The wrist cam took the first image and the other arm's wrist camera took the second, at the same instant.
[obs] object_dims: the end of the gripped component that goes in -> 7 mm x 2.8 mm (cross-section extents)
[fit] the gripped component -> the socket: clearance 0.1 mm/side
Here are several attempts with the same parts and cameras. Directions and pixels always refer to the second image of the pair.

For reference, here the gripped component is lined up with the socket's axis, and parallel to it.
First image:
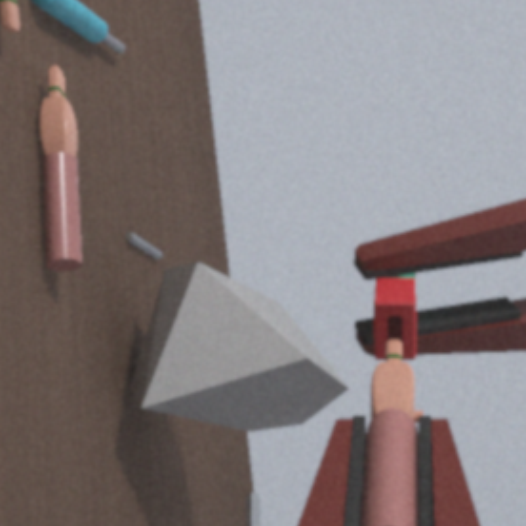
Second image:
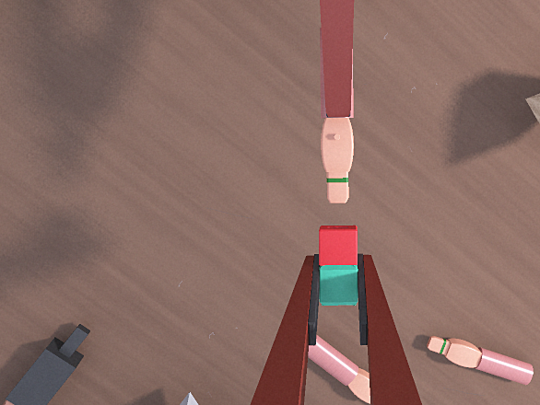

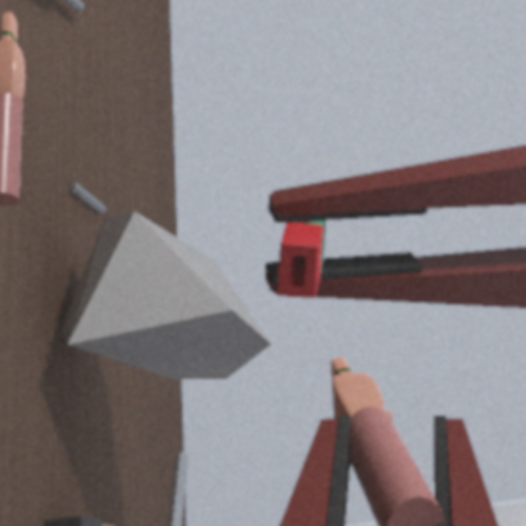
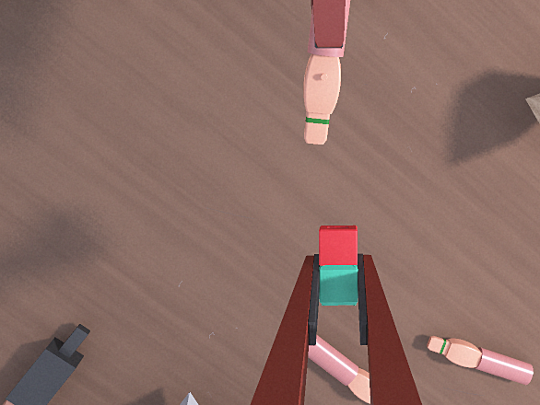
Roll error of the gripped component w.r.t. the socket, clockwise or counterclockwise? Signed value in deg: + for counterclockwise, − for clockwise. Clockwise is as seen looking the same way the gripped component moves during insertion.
7

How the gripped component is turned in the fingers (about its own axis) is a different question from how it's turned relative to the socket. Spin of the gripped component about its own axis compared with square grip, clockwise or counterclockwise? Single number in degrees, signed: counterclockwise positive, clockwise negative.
3

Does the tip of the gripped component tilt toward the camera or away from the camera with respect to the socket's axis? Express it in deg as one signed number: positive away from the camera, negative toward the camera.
14

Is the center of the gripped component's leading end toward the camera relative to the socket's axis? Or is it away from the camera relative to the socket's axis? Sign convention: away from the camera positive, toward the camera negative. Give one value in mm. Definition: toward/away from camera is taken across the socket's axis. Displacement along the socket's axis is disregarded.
-10

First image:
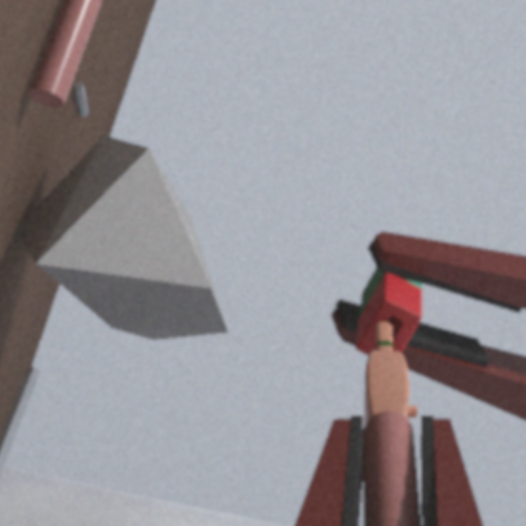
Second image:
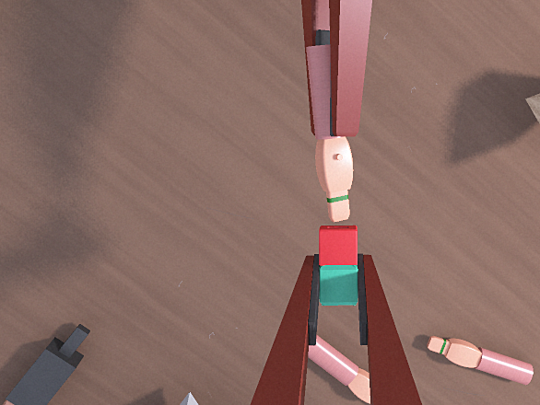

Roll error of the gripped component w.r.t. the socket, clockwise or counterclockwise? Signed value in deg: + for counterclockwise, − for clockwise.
25

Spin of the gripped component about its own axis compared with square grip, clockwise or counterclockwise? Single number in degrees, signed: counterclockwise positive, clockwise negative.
-3

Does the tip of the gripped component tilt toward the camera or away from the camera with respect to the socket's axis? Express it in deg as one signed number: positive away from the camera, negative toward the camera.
7

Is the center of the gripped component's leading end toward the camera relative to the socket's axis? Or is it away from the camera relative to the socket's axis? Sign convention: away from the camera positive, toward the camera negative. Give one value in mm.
1

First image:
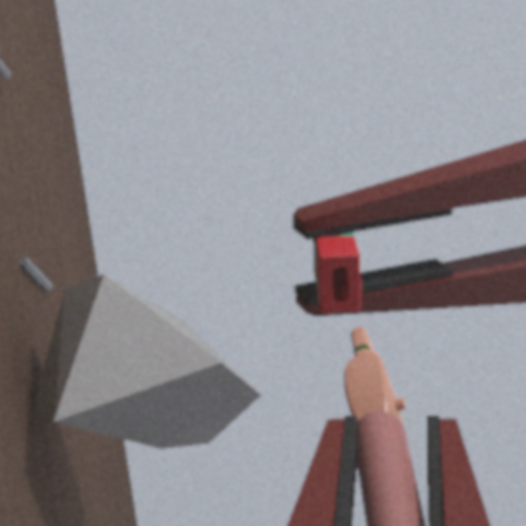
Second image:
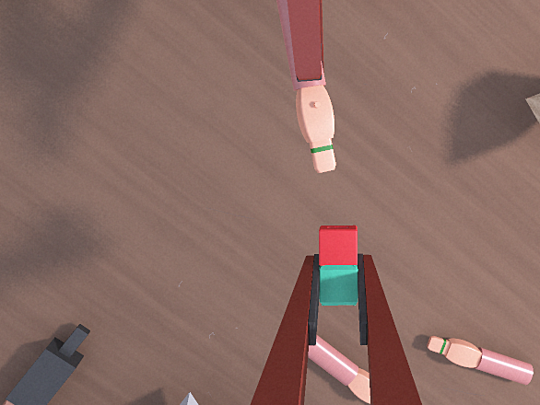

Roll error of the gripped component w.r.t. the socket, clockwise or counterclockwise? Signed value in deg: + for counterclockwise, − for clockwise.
18

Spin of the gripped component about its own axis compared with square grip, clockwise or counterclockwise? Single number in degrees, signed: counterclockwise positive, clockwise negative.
17

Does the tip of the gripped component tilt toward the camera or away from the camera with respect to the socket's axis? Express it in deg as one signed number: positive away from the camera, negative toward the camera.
0

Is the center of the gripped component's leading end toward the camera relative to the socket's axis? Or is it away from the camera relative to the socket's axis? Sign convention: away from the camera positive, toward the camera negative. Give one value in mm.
-2

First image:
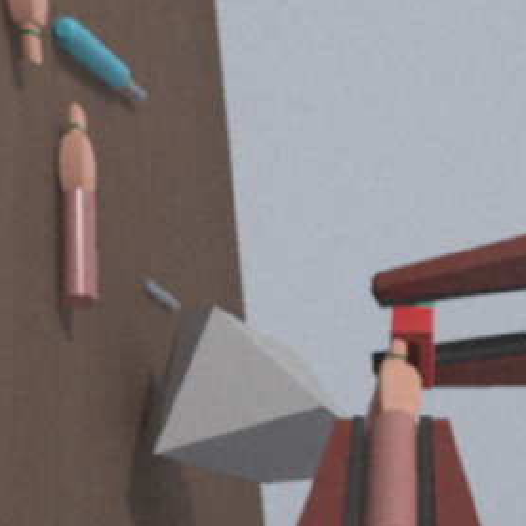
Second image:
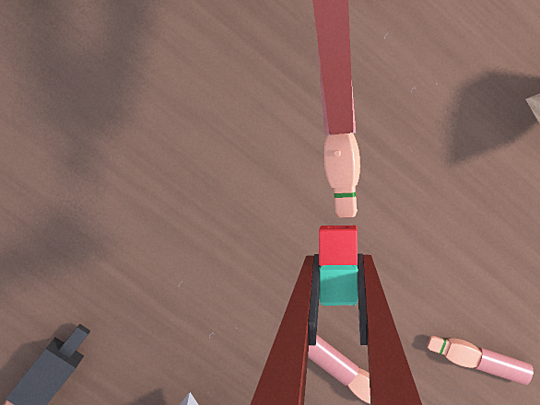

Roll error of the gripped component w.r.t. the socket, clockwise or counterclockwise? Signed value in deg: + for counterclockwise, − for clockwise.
-17

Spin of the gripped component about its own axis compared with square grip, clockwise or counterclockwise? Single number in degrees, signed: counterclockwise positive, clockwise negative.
-17

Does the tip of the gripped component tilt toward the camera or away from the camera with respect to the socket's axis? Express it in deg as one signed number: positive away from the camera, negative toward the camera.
1

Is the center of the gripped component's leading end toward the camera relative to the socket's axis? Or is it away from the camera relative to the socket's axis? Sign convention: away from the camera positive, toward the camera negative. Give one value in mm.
3
